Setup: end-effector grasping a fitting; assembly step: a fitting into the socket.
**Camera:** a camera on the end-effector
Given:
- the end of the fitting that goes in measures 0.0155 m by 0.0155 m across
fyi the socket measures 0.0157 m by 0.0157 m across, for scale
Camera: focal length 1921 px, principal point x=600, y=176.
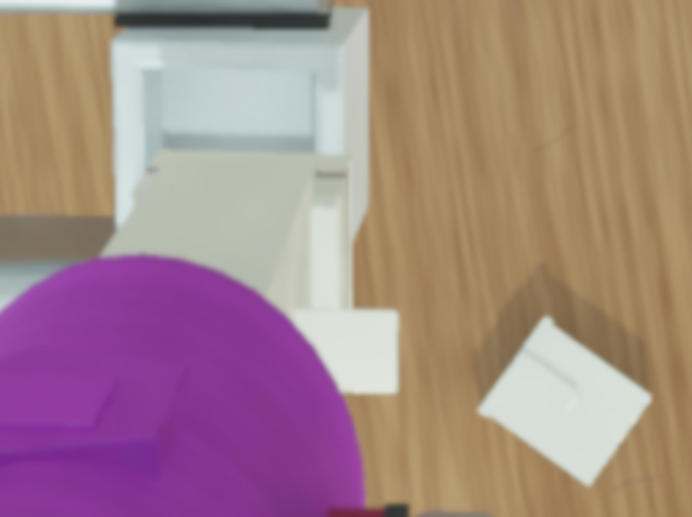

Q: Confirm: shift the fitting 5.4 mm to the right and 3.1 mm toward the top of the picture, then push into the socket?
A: No. That move goes the wrong way. Tilt the fitting's back end 3.4 degrees toward the top of the picture, pivoting on its leading end. Shift the fitting 5.4 mm to the left and 3.1 mm toward the top of the picture. Then push it straight in.
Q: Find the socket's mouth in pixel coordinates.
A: x=228, y=155
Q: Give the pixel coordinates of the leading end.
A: x=258, y=239
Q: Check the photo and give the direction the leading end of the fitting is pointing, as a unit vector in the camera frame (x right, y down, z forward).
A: [-0.04, -0.29, 0.96]
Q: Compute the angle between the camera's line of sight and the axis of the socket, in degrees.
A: 15.9
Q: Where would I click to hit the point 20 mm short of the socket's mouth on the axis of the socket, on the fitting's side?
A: x=186, y=208
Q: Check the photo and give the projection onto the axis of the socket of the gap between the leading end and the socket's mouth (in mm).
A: 18.1
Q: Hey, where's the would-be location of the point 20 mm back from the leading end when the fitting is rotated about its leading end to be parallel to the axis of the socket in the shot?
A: x=216, y=310
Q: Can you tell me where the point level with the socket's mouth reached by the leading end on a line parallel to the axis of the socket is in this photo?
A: x=288, y=188
